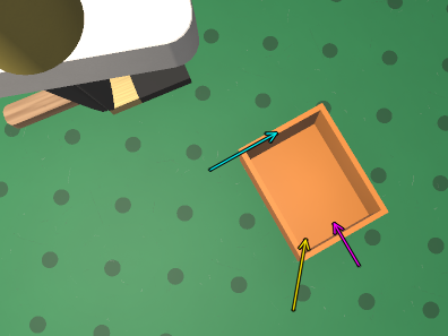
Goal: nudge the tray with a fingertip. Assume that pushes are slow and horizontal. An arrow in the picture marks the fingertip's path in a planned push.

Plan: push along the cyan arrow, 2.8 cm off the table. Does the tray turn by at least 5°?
Yes
